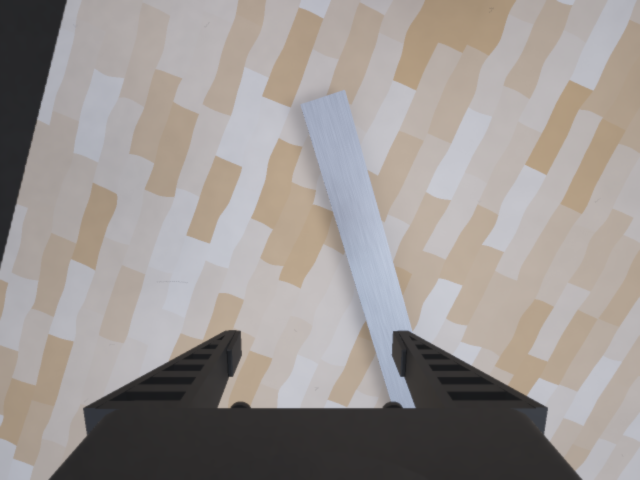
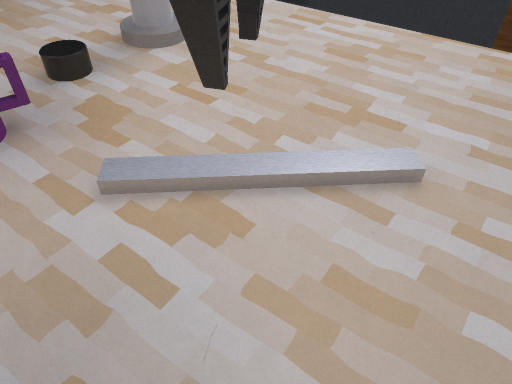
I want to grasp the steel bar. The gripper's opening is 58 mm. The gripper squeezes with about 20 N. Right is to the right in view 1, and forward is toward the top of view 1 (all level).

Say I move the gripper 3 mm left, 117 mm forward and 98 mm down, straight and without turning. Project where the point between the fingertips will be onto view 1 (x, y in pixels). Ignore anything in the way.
(311, 82)

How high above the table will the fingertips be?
15 mm

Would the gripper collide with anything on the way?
No
